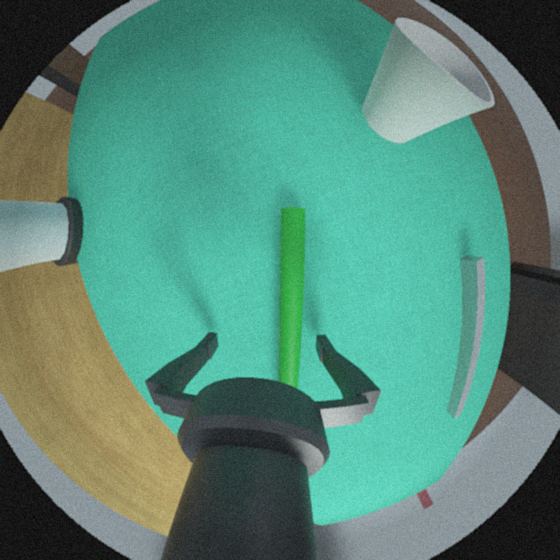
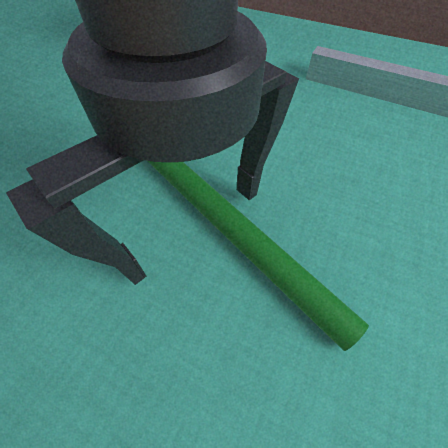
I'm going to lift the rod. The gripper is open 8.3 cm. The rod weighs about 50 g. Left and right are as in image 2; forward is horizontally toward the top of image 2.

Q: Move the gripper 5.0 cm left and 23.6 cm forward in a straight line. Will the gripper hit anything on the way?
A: Yes.
